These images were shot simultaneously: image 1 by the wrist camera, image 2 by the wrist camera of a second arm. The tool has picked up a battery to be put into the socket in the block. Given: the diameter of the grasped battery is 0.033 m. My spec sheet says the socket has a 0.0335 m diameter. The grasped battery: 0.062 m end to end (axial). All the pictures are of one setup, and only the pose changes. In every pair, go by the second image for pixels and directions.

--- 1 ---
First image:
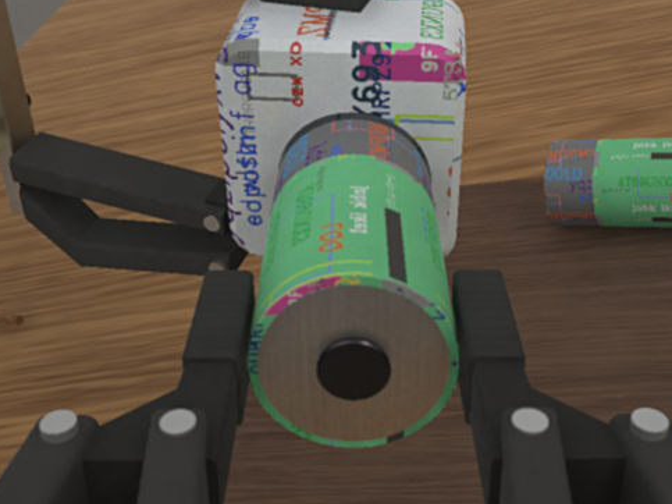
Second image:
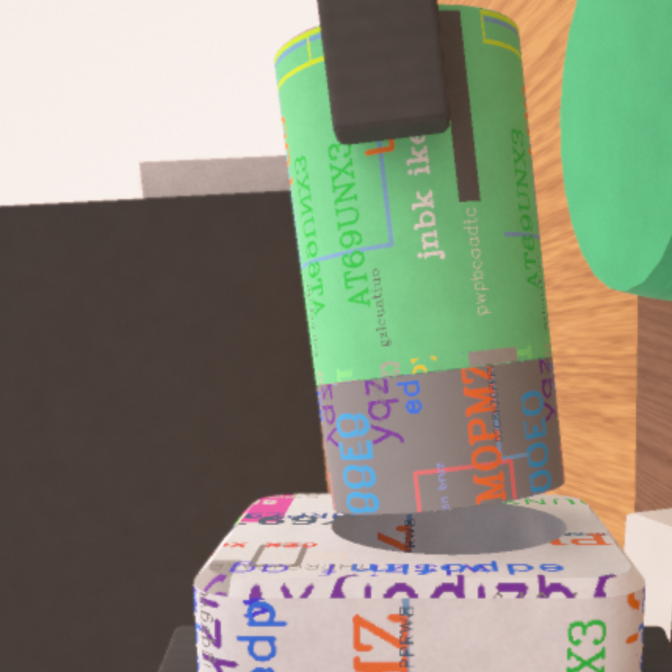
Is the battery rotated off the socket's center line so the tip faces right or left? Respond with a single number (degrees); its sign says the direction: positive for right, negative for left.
7.0
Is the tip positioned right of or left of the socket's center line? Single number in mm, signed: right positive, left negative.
0.0

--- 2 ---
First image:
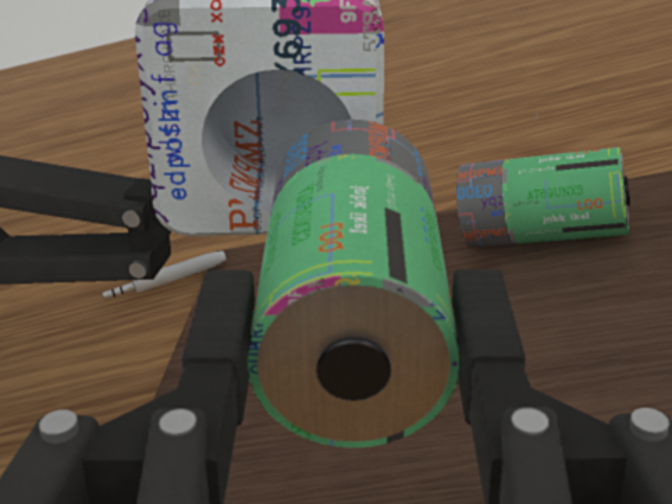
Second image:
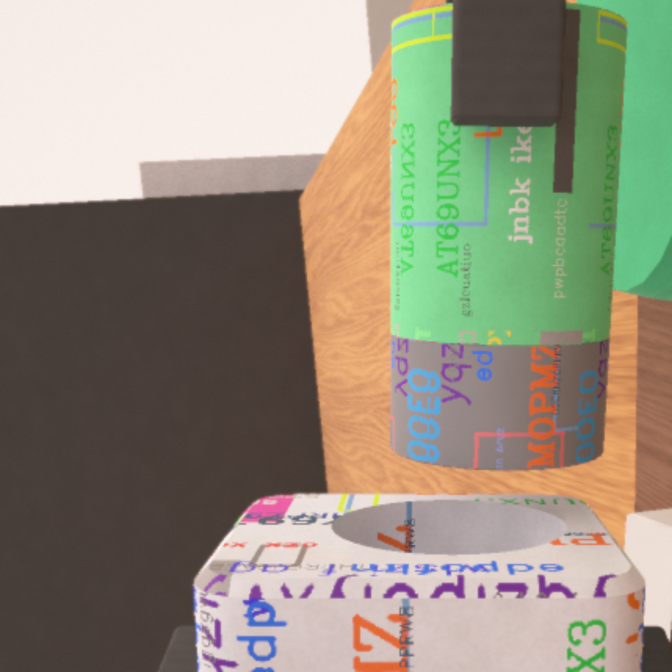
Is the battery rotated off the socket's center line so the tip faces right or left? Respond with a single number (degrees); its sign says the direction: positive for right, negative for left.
-0.7
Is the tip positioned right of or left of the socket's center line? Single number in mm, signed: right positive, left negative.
6.9

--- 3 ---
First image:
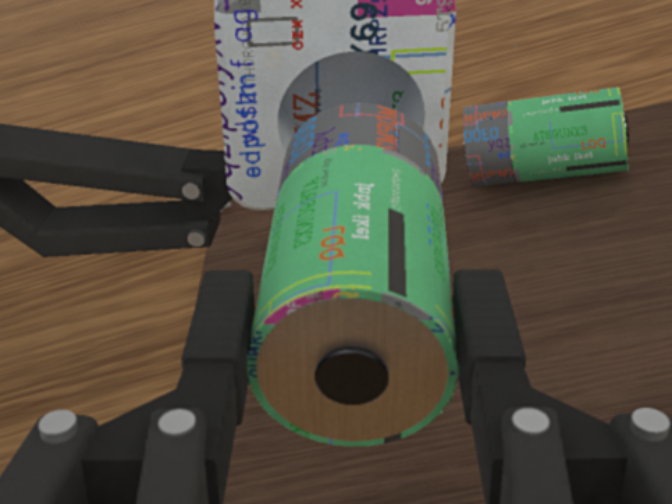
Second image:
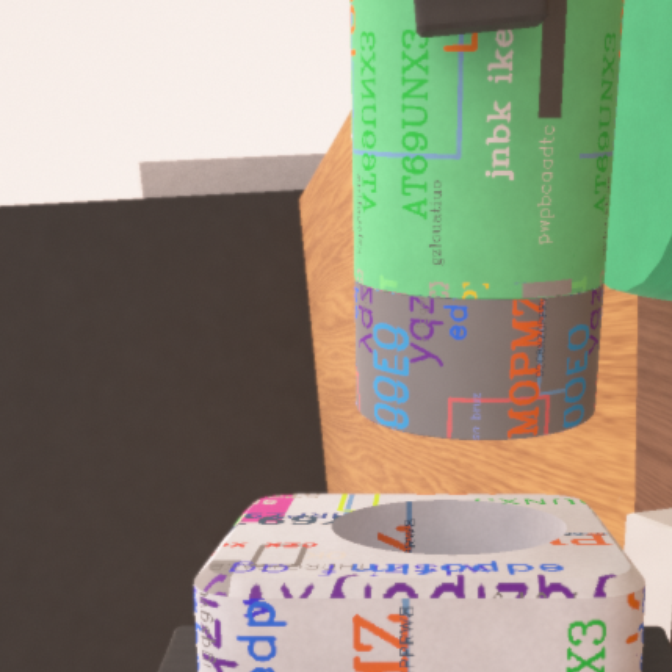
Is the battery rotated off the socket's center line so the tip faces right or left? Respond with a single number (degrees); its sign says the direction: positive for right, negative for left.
-0.7
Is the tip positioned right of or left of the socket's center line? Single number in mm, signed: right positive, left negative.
3.6

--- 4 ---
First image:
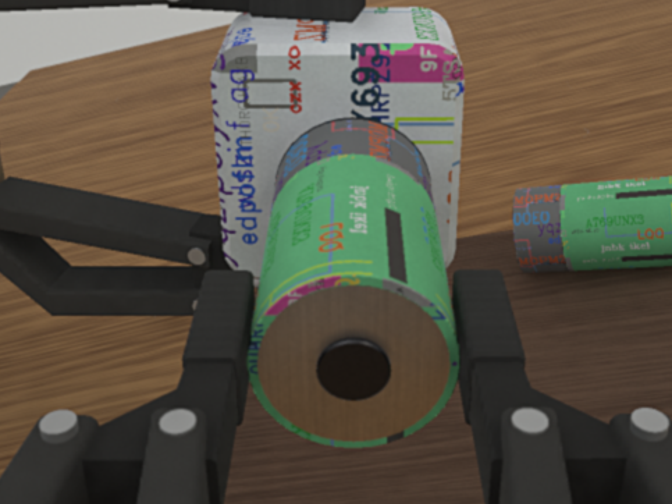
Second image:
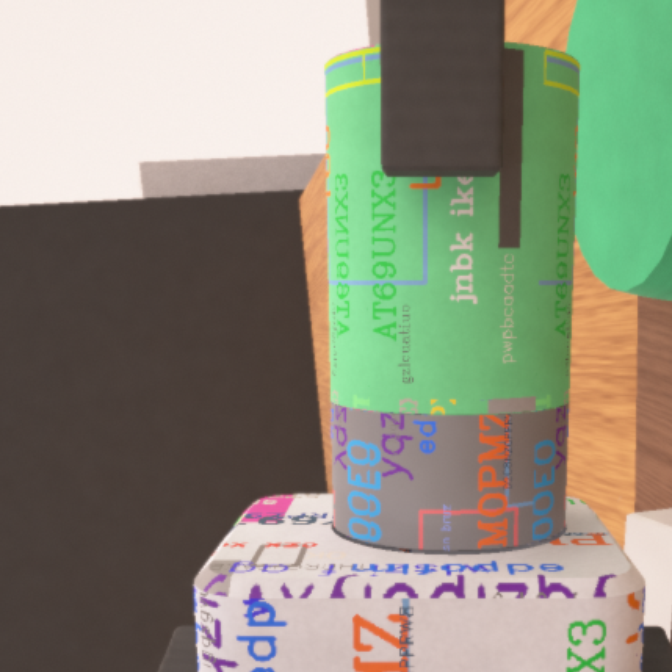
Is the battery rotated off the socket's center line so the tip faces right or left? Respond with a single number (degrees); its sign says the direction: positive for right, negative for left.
0.0
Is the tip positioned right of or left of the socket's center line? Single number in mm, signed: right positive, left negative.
0.0

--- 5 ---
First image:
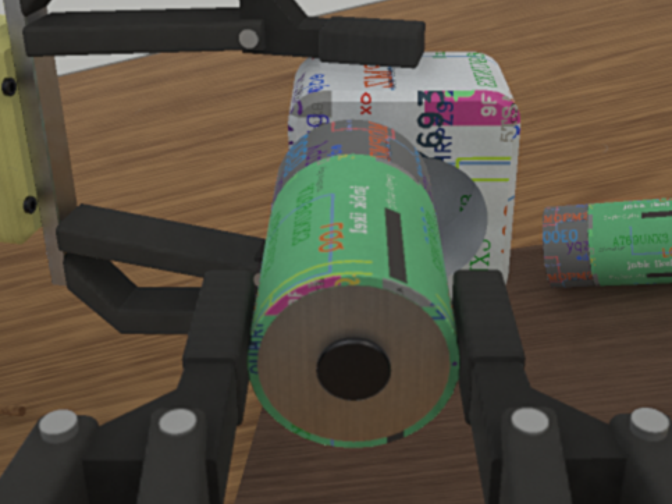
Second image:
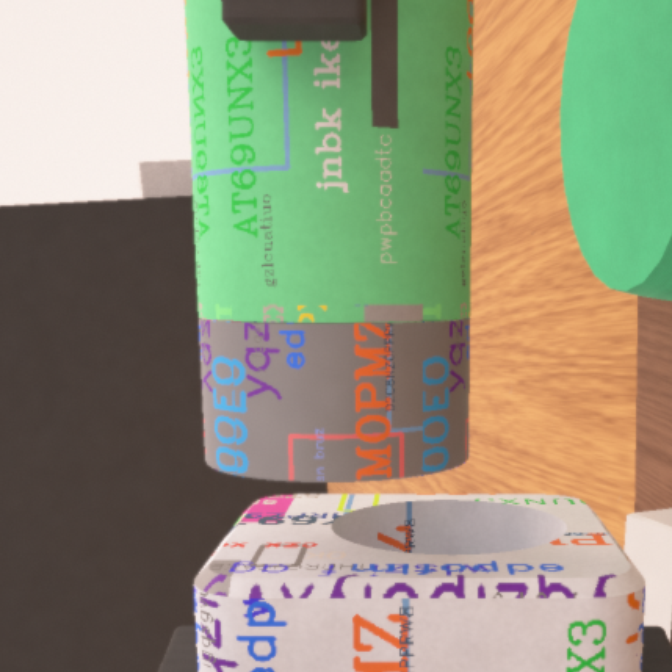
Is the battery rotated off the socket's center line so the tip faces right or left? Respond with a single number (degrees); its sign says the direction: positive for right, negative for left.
0.0
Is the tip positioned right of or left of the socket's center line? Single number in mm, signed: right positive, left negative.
-14.7

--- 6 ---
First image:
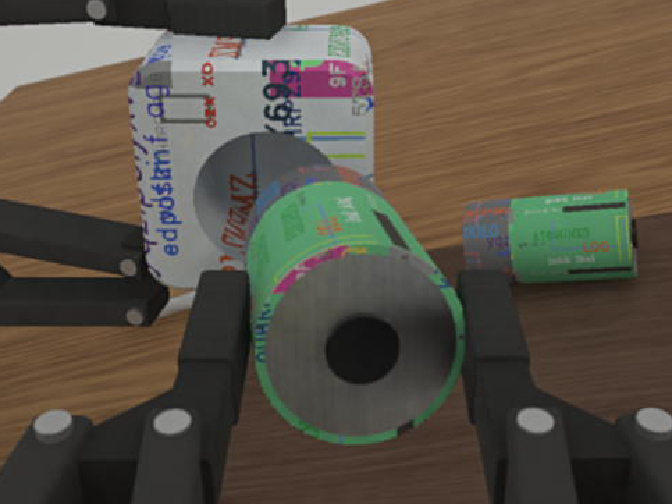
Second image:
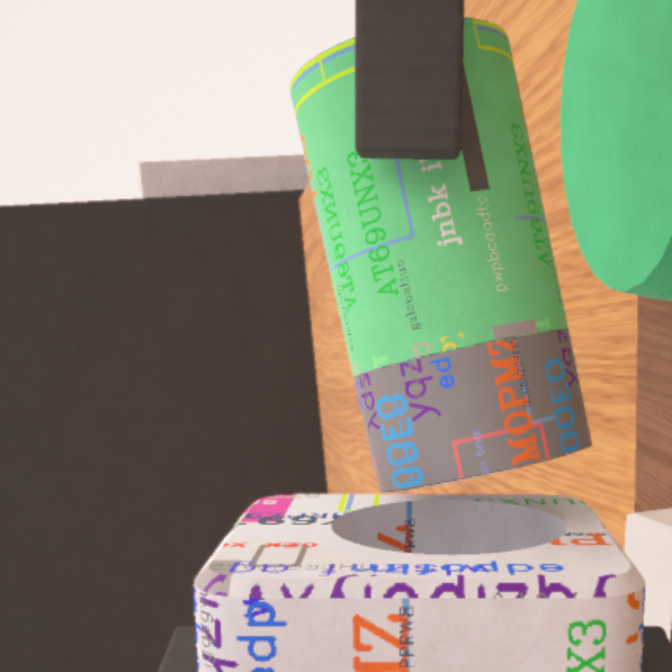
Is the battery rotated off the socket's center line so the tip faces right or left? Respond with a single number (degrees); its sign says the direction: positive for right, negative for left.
12.8
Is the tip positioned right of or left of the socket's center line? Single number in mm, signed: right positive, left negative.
5.3
